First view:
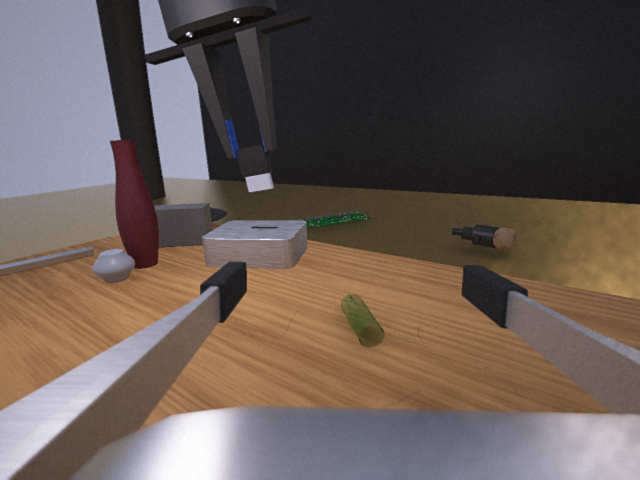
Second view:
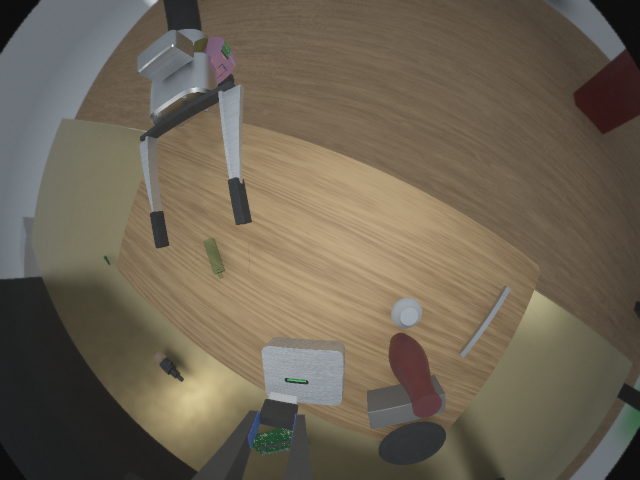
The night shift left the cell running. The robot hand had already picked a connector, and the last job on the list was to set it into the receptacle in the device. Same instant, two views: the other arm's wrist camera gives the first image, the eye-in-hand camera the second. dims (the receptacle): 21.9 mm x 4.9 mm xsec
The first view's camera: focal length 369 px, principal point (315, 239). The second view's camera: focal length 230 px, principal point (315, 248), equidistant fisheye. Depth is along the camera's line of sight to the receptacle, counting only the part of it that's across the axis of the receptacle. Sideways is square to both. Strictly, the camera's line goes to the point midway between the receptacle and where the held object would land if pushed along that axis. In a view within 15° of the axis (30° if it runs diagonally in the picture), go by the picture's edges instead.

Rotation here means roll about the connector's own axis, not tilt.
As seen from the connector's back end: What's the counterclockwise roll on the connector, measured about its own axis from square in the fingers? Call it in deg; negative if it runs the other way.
-9.2
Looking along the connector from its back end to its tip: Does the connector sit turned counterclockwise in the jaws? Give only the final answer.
No
